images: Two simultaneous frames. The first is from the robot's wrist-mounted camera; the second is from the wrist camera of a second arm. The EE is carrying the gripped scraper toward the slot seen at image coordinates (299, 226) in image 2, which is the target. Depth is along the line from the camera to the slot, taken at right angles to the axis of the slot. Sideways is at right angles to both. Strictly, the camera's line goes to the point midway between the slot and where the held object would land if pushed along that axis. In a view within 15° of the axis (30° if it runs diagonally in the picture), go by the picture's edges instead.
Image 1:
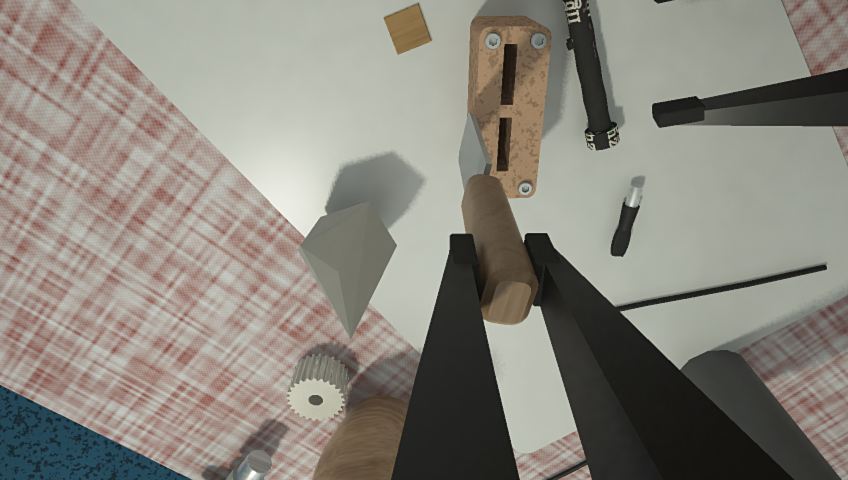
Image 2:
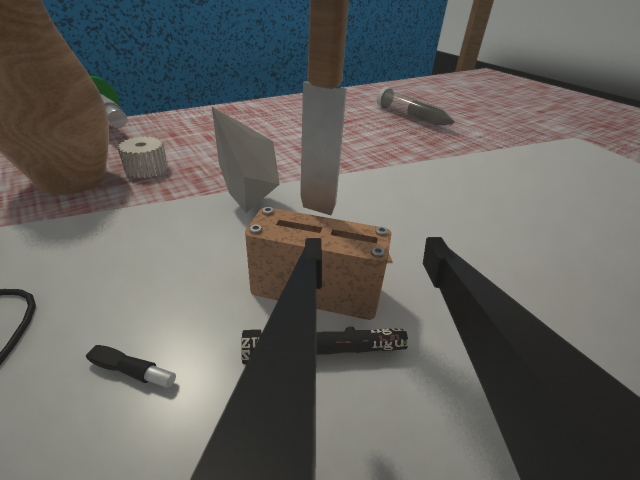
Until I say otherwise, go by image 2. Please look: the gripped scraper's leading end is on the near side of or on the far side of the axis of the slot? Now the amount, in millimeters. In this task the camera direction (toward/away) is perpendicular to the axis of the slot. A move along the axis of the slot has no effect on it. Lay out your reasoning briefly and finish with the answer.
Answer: Image 2: tip at (317, 211), slot at (299, 226)
Image 1: tip at (464, 132), slot at (504, 145)
Let g be the gap along the axis, d the offset away from image 2's camera, and s the offset to the right in image 2
s ≈ 10.0 mm
In image 2 it looks 9.2 mm out along the axis: 0.82 g + 0.57 d - 0.02 s = 9.2
In image 1 it looks -13.4 mm across the axis (right is positive): -0.97 d + 0.23 s = -13.4
Solving: g = 0.2 mm, d = 16.2 mm
So: far side, 16.2 mm
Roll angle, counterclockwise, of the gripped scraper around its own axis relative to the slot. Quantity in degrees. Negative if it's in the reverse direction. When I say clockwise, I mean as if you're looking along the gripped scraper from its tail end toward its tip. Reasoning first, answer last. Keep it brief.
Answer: Across its tip, its midline runs from (303, 206) to (331, 215)
Matched to the slot, that would run from (302, 208) to (332, 213)
So it's rolled about 11° clockwise
So: -11
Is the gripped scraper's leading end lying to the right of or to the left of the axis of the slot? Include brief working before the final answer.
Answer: Tip at (317, 211), slot at (299, 226)
Gap along the axis ≈ 0.1 mm
Pushed straight in, it lands at (317, 211)
Its miss has a component of 17.6 px right
Scale that way ≈ 1.76 px/mm
Offset = 17.6 / 1.76 = 10.0 mm
So: right
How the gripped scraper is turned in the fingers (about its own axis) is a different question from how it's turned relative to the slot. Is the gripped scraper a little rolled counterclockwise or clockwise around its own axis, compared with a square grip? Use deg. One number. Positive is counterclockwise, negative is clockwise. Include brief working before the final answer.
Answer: Across its tip, its midline runs from (303, 206) to (331, 215)
Square in the fingers, that would run from (302, 208) to (332, 213)
So it's rolled about 11° clockwise
So: -11
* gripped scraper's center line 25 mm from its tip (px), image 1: (469, 150)
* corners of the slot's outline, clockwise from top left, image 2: (278, 219), (322, 227), (320, 233), (275, 225)
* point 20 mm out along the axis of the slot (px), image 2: (299, 194)
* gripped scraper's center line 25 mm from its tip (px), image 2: (319, 172)
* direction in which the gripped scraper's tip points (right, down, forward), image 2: [-0.06, 0.79, 0.61]
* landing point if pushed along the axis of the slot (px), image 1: (464, 132)
